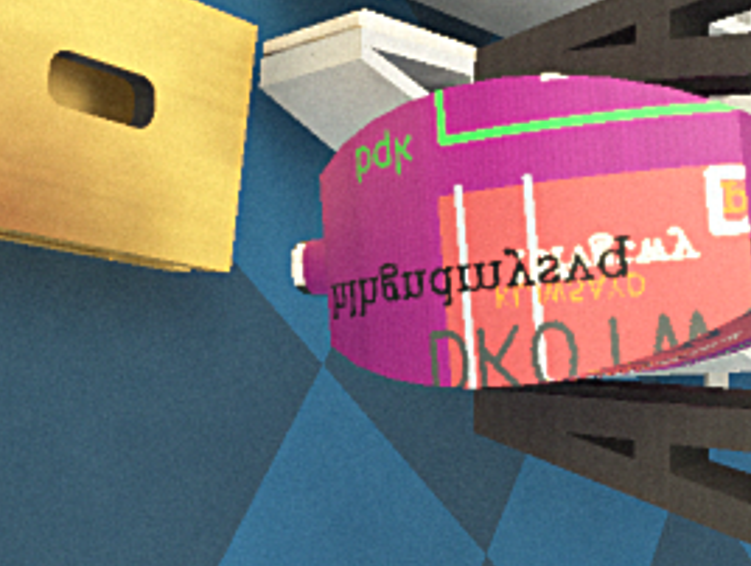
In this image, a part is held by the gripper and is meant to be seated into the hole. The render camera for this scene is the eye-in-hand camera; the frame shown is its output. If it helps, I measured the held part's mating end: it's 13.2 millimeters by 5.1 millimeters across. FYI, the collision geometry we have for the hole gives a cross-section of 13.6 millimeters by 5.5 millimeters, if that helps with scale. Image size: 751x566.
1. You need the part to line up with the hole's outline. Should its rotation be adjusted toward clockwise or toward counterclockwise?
It should be adjusted toward clockwise.

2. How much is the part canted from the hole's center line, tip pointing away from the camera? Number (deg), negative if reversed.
-6

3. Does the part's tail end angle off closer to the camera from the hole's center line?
No

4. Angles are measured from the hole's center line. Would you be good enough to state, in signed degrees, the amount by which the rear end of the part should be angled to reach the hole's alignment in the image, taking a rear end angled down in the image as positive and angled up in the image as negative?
+6°

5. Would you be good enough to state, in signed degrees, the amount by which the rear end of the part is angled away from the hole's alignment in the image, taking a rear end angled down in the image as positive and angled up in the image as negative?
-6°

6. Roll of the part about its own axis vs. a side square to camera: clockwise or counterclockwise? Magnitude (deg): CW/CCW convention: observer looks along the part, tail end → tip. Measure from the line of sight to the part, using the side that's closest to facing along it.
5 deg clockwise

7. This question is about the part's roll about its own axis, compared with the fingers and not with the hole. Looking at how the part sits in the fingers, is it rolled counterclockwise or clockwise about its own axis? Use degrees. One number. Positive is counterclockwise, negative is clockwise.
-2

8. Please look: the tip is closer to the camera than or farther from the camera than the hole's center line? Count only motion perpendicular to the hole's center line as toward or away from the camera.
Farther

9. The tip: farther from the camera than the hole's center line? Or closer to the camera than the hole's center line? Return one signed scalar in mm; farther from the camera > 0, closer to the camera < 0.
+11.0

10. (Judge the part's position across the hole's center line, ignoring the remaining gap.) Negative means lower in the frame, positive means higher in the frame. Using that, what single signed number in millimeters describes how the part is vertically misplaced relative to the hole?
-18.3 mm

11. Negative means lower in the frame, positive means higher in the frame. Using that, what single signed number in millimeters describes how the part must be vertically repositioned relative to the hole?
+18.3 mm
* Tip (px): (331, 269)
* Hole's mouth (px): (103, 90)
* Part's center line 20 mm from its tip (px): (514, 247)
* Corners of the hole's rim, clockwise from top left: (51, 44), (158, 80), (152, 133), (44, 101)
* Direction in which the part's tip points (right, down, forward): [-0.85, 0.11, 0.51]
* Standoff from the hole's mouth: 19.0 mm
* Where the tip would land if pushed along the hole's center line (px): (193, 267)
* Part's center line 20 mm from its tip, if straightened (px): (503, 272)
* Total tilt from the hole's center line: 9 deg
